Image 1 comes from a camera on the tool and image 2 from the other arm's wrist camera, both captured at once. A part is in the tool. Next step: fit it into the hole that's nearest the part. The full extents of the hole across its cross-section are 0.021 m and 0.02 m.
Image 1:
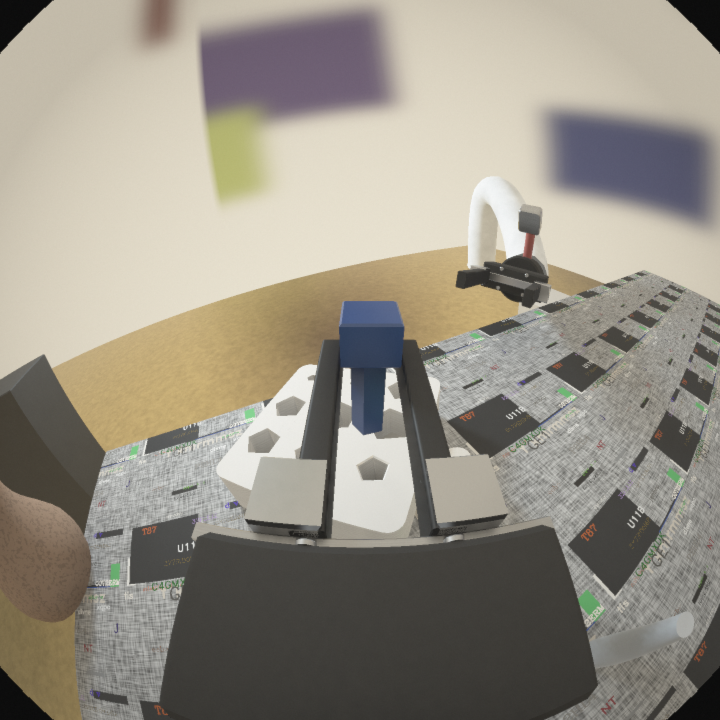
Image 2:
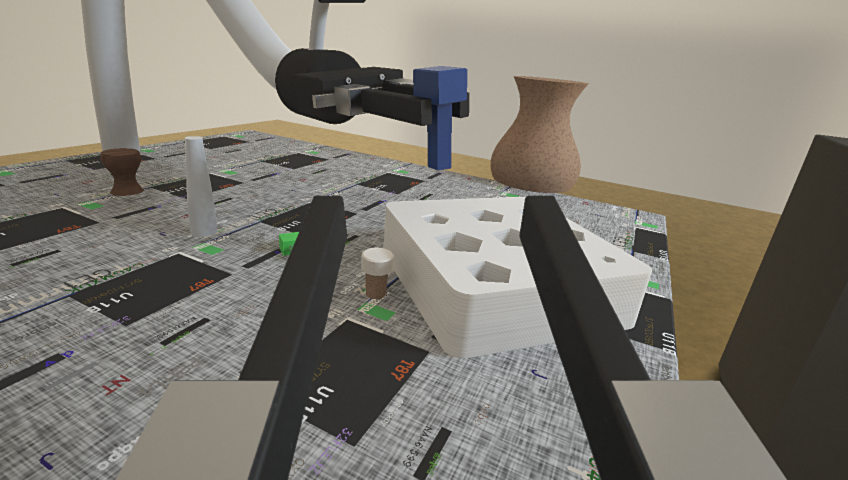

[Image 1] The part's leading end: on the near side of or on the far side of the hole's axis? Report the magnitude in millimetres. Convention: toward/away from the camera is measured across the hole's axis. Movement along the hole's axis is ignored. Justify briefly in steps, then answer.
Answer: Image 1: tip at x=368, y=424, hole at x=372, y=468
Image 2: tip at x=440, y=167, hole at x=435, y=218
Let g be the gap along the axis, d the offset away from image 1's camera, and s the offset to the right in image 1
s ≈ 1.1 mm
In image 1 it looks 25.6 mm out along the axis: 0.6 g + 0.8 d = 25.6
In image 2 it looks 39.2 mm out along the axis: 0.93 g - 0.24 d - 0.27 s = 39.2
Solving: g = 42.5 mm, d = 0.1 mm
Final answer: 0.1 mm to the far side
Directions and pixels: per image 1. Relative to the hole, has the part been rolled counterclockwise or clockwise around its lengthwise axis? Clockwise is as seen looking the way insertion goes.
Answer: counterclockwise
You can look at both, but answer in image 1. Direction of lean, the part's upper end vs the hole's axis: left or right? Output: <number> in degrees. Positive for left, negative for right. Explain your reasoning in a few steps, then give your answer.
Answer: Tip at x=368, y=424
50 mm back along its center line: x=370, y=350
If it were straight, that would be at x=357, y=349
The difference has a component of 12.0 px right
At about 2.1 px/mm, that's 12.0 / 2.1 = 5.7 mm
Its upper end leans asin(5.7 / 50) = 7° that way, so its tip points left
Final answer: -7
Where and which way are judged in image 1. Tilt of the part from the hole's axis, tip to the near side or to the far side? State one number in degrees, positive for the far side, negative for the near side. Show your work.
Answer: Tip at x=368, y=424
50 mm back along its center line: x=370, y=350
If it were straight, that would be at x=357, y=349
The difference has a component of 1.8 px to the near side
At about 1.04 px/mm, that's 1.8 / 1.04 = 1.7 mm
Its upper end leans asin(1.7 / 50) = 2° that way, so its tip points to the far side
Final answer: +2
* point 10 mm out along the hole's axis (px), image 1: x=371, y=459
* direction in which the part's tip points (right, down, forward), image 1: [0.00, 0.84, 0.55]
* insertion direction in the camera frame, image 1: [0.12, 0.84, 0.52]
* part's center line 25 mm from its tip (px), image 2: x=440, y=134
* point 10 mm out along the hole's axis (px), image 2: x=436, y=207
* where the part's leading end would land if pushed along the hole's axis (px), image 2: x=434, y=219
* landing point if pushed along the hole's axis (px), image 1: x=374, y=468
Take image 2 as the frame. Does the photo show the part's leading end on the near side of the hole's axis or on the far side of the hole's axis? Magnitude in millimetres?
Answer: 0.9 mm to the near side
